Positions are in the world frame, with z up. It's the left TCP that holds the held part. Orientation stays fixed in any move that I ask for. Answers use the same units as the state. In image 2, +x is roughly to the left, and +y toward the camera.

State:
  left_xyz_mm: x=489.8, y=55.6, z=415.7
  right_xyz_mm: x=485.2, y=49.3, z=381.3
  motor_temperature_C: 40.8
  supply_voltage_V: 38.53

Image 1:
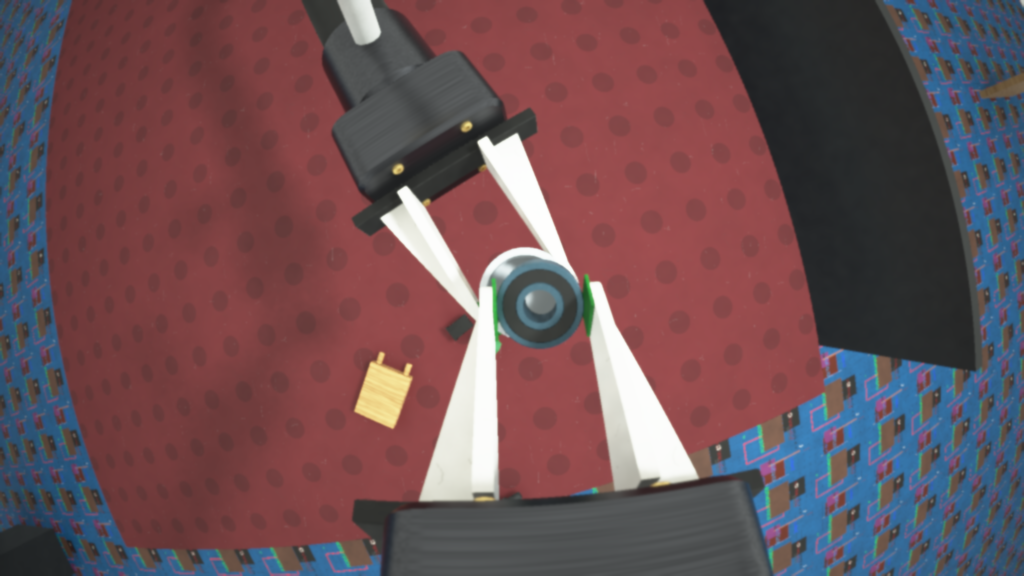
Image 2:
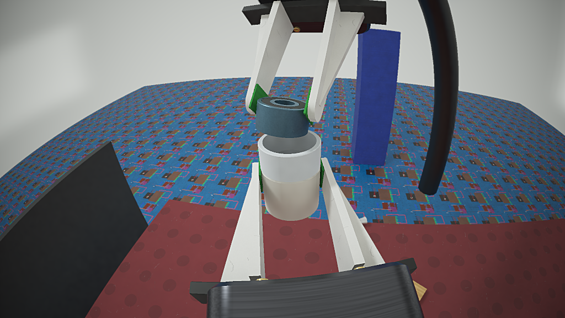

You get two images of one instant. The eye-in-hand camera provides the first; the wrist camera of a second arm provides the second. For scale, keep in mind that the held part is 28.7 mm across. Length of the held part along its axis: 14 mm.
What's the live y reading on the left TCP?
55.6 mm
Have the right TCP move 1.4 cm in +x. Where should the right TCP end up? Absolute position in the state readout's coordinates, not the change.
x=499.2, y=49.3, z=381.3
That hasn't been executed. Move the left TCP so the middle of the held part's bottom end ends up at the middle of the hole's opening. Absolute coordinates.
x=486.6, y=60.2, z=410.1
